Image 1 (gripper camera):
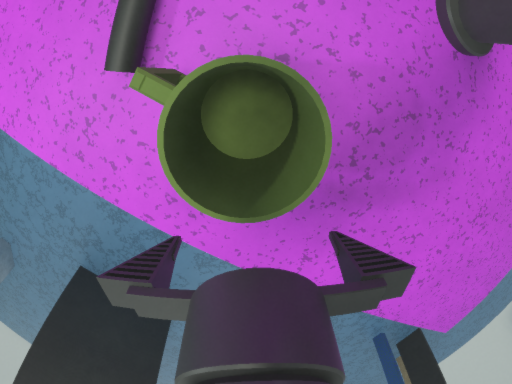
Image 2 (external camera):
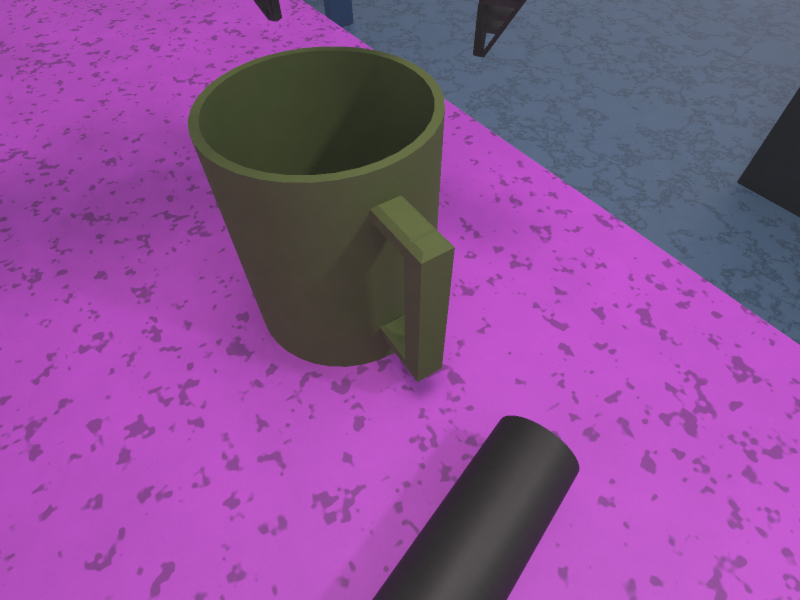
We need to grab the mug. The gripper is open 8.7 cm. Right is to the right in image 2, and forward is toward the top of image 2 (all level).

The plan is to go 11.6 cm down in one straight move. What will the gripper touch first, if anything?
The mug
